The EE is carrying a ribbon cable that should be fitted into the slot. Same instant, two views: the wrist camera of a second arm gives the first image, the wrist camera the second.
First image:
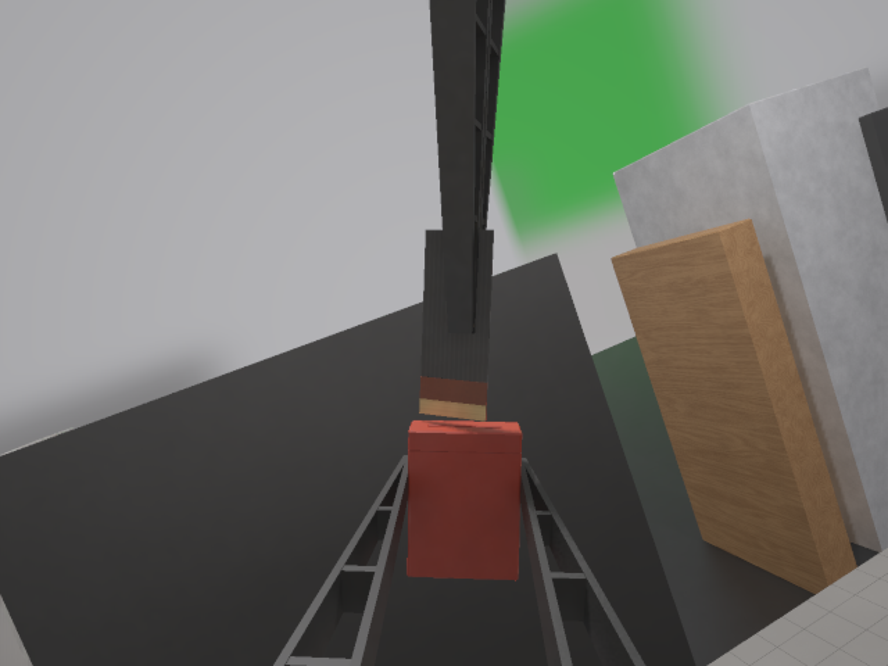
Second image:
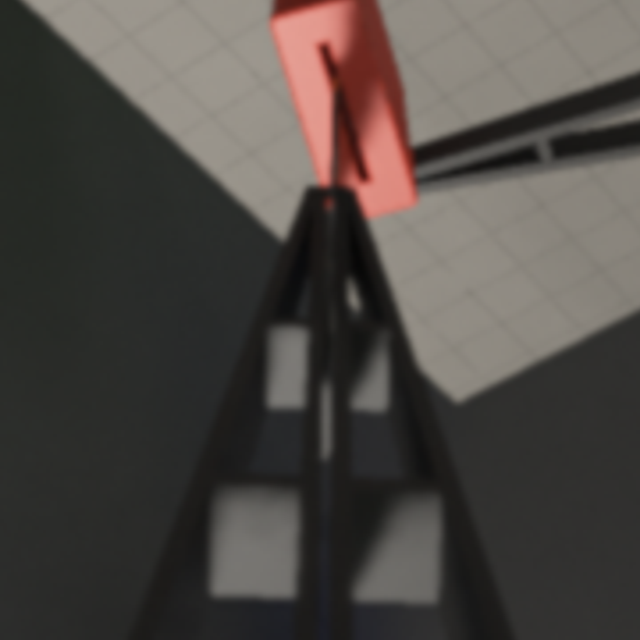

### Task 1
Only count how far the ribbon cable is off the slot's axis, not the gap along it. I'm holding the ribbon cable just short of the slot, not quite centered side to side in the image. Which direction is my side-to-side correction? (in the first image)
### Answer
Rightward.

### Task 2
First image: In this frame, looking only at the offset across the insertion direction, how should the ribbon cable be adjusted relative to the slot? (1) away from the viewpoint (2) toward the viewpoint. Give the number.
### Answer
2

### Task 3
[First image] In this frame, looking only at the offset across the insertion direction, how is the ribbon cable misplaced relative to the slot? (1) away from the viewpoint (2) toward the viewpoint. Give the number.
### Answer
1
